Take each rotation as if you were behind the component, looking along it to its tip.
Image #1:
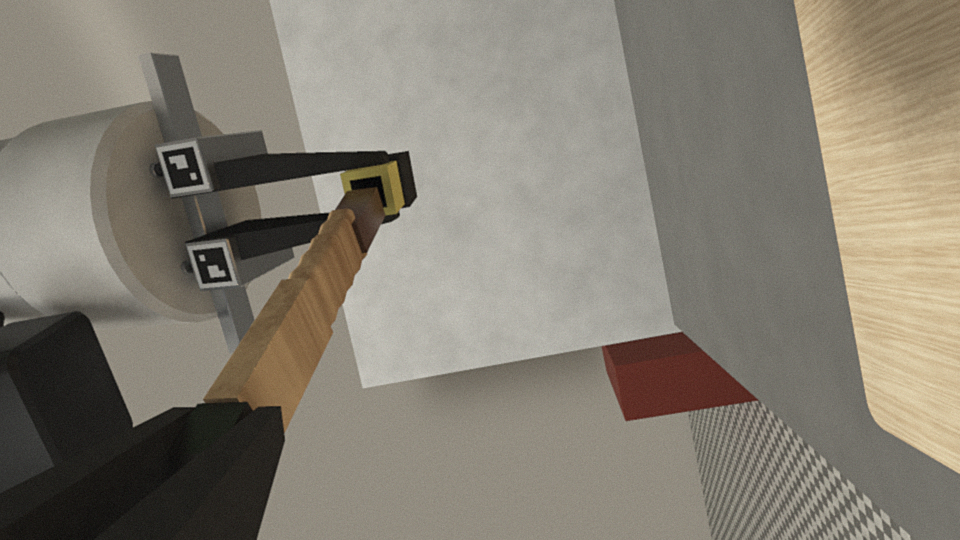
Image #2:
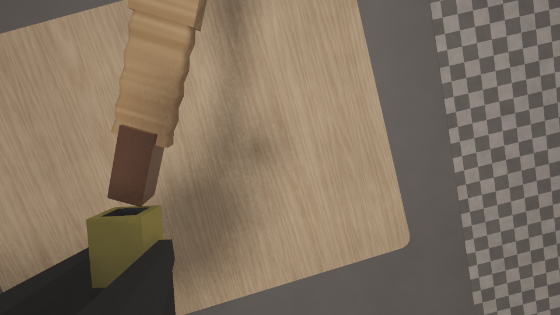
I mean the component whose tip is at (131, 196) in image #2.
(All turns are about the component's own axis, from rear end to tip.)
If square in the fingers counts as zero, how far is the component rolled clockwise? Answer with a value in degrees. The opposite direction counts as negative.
-10
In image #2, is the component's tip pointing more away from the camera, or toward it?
Away
